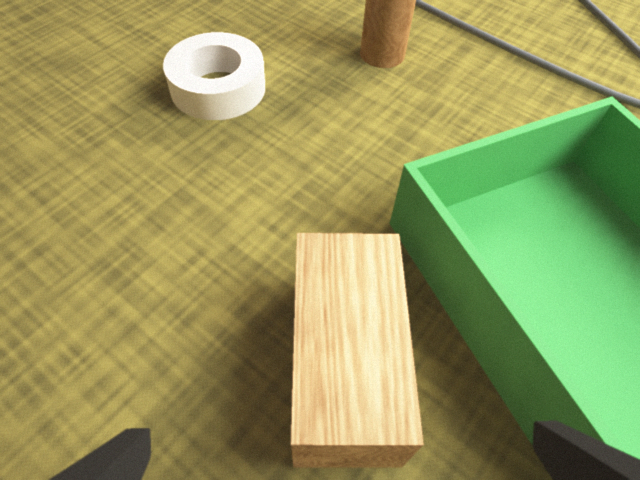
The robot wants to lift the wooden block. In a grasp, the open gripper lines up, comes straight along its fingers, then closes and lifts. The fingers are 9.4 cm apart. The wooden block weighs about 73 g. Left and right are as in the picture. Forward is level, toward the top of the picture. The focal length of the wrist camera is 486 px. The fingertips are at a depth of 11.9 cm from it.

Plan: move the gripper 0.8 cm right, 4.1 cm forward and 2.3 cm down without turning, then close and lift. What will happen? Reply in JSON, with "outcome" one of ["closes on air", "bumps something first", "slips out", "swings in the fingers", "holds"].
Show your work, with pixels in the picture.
Open fingertips: (218, 325) and (499, 322)
Their height above the table: 4.6 cm
Way in: clear.
Between the pads: nothing. They close 0.6 cm short of it.
Answer: {"outcome": "closes on air"}
